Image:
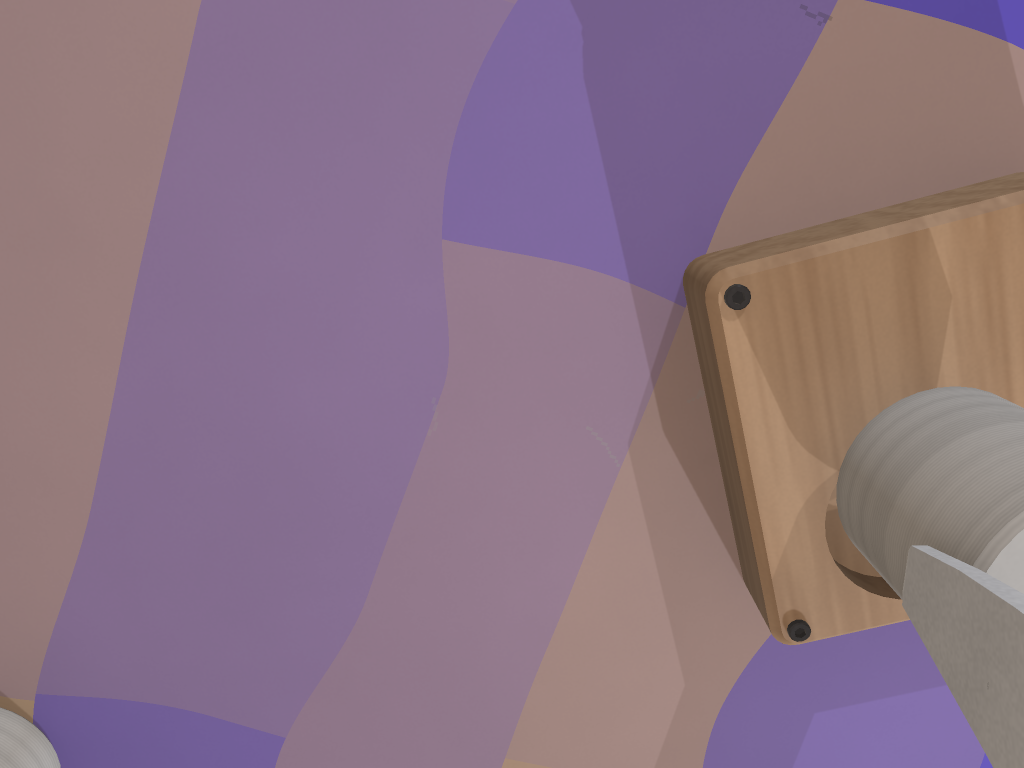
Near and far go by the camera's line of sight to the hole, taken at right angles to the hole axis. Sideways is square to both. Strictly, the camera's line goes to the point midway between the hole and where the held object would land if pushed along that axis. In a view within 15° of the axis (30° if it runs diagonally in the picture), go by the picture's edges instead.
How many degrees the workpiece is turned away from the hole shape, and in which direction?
15° clockwise

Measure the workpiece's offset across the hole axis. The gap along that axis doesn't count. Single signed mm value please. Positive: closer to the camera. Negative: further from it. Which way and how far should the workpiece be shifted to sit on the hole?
-9.1

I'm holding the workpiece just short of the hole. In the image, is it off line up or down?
up
